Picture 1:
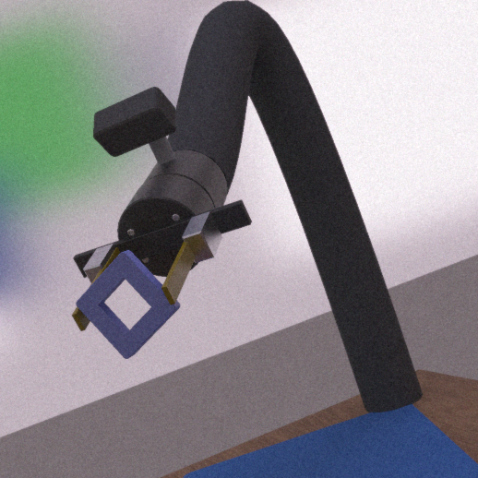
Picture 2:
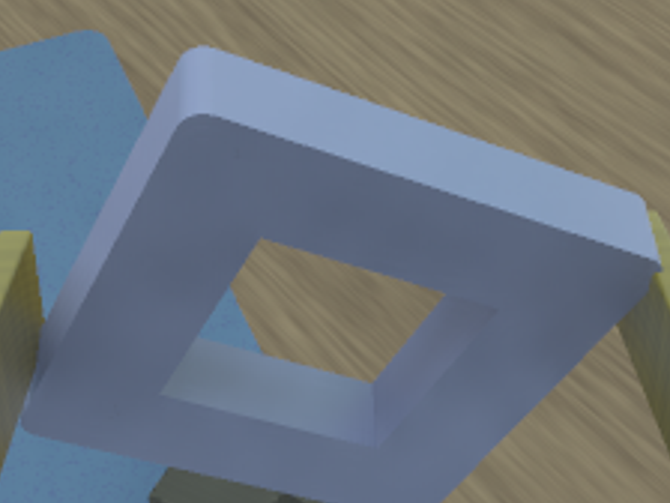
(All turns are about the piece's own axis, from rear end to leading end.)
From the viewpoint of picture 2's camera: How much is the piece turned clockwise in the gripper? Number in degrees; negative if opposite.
27
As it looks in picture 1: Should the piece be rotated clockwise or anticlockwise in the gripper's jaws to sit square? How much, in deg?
clockwise, 27°
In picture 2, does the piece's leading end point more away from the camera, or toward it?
away
